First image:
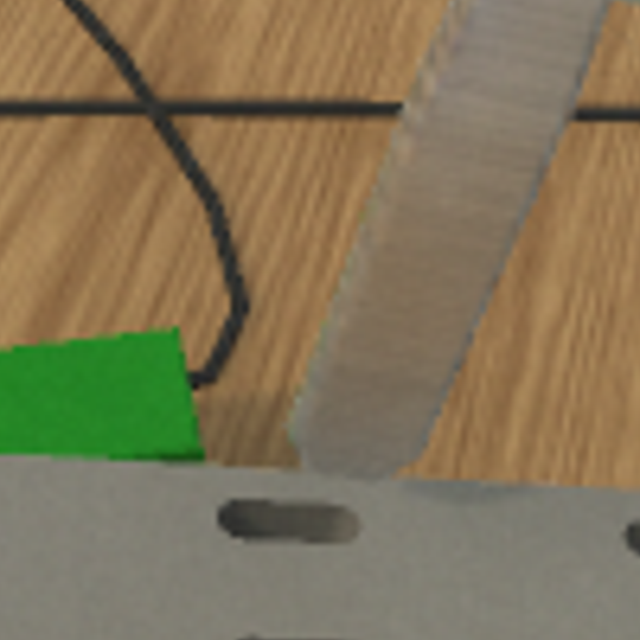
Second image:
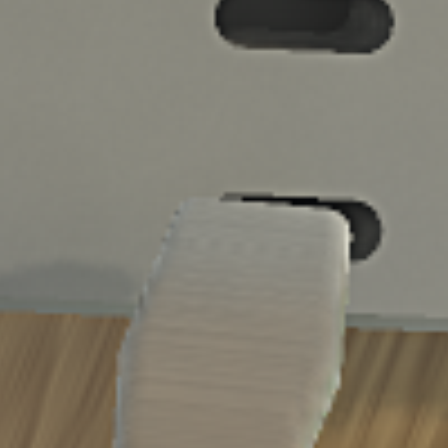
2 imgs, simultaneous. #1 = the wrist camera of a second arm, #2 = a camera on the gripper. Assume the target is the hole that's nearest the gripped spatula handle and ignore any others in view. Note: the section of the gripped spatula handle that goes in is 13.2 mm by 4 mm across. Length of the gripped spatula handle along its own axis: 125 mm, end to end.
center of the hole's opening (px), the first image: (289, 521)
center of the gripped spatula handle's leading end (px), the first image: (342, 469)
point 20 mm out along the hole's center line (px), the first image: (328, 382)
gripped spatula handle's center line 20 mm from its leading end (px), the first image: (408, 305)
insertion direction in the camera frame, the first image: [-0.19, 0.63, 0.75]
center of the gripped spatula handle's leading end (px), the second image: (264, 218)
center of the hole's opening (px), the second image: (293, 228)
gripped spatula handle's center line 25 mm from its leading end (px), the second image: (245, 295)
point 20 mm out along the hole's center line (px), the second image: (313, 262)
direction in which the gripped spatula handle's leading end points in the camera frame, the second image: [0.10, -0.12, 0.99]
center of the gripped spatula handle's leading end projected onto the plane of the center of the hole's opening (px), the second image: (256, 202)
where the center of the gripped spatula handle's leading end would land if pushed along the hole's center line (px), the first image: (321, 538)

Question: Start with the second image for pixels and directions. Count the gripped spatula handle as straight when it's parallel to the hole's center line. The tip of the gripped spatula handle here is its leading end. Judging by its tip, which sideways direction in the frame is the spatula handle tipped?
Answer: Right

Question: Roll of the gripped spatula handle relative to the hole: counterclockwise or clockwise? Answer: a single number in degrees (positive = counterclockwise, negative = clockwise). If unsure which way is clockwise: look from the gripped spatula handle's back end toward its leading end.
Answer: -1.7

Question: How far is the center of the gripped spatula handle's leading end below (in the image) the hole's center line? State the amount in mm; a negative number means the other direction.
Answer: -2

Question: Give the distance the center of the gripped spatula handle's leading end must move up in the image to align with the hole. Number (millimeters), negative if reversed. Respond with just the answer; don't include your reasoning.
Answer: -2

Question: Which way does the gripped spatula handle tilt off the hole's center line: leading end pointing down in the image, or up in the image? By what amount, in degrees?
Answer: up, 5.0 degrees

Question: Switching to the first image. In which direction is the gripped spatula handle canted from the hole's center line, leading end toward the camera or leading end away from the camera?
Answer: toward

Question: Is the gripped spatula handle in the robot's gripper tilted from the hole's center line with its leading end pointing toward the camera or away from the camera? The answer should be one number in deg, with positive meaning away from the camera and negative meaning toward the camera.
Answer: -6.9
